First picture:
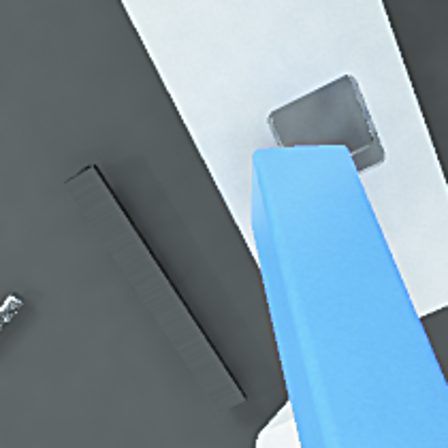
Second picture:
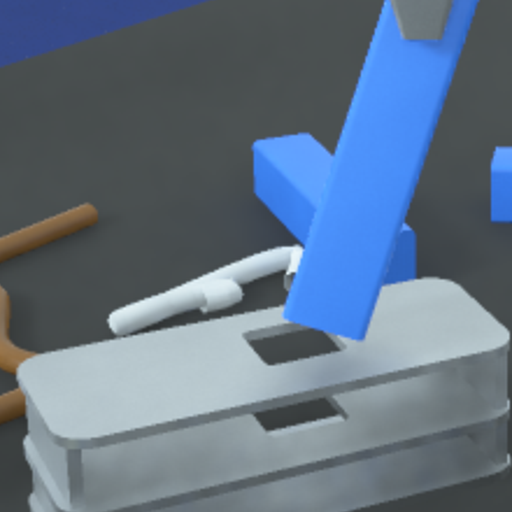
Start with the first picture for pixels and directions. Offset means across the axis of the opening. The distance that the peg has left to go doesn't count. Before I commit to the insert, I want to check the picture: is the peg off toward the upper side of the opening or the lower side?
It's off toward the lower side in the picture.
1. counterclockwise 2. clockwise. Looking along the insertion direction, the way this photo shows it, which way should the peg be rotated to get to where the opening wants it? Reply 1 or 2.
1
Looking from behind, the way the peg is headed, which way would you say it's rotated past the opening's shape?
Clockwise.
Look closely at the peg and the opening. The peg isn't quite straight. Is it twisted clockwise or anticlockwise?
clockwise
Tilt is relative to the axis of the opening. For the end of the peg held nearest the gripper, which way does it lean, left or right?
right
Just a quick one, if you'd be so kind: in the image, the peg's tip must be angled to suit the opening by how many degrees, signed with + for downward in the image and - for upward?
+18.4°
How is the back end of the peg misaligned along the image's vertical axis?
Tilted down
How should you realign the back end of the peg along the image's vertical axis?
Tilt it up
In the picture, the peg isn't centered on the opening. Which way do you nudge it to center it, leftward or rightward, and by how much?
Rightward, 6.3 mm
